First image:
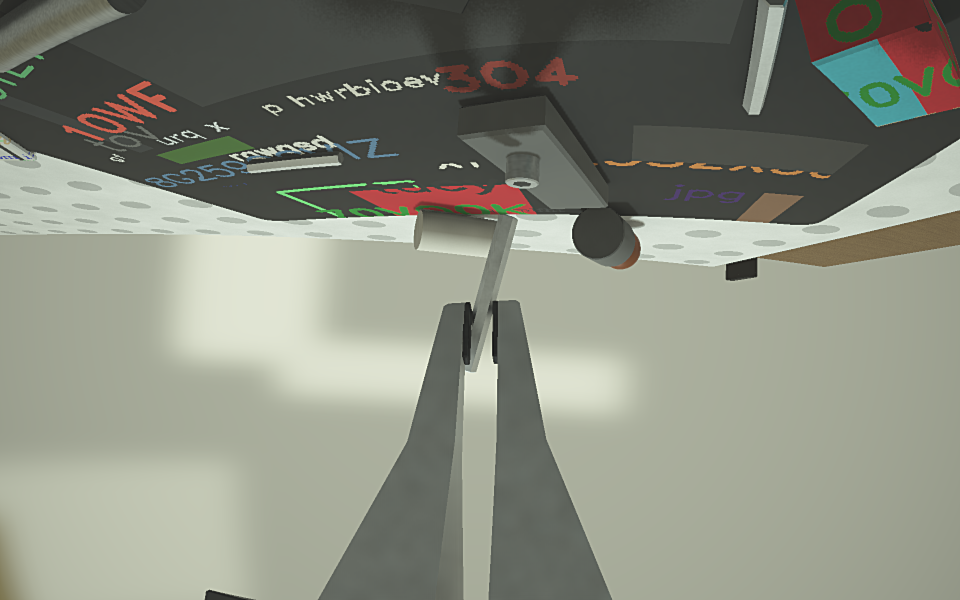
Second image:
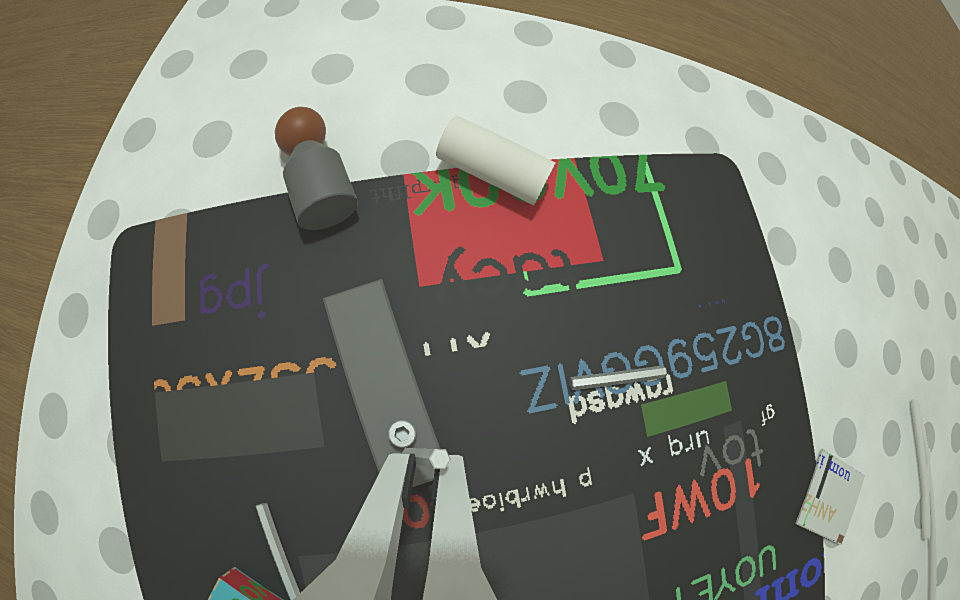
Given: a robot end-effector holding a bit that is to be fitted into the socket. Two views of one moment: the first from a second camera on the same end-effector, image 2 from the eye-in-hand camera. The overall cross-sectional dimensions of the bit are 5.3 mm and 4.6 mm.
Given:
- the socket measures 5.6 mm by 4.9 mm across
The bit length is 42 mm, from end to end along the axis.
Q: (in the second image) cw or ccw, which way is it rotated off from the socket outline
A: cw
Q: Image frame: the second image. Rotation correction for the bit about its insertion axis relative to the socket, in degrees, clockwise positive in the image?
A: -22.1
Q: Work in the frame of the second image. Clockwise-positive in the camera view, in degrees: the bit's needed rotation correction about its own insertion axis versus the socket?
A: -22.1°
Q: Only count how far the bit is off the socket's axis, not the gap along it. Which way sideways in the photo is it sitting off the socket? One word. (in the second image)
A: right
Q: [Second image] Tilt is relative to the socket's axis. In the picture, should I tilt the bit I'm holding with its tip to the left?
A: No
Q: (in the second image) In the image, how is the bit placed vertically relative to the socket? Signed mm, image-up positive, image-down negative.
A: -6 mm
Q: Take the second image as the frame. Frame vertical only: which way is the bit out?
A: Toward the bottom
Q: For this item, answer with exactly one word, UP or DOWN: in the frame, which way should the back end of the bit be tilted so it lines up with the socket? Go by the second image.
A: DOWN
